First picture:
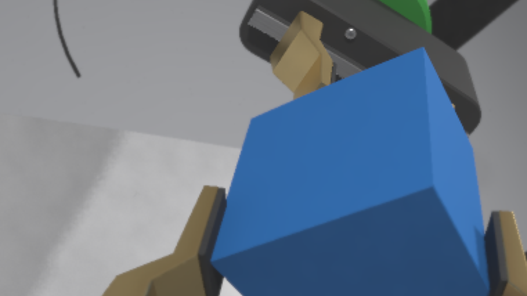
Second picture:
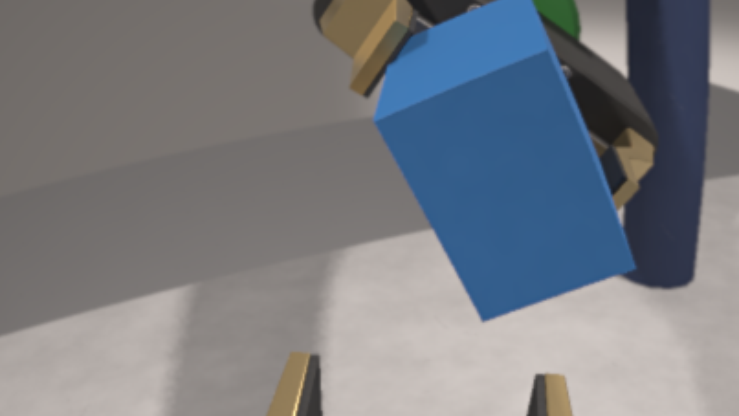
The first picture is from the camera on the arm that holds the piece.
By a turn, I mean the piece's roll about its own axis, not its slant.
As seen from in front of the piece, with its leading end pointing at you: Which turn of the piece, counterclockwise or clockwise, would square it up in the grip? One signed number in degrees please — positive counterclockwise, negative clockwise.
31
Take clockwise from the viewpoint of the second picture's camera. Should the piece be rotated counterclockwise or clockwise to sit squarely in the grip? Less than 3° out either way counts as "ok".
Counterclockwise
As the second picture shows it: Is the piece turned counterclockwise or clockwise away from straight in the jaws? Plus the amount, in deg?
Clockwise, 31°
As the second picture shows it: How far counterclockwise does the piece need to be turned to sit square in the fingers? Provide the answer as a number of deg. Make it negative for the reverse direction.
31
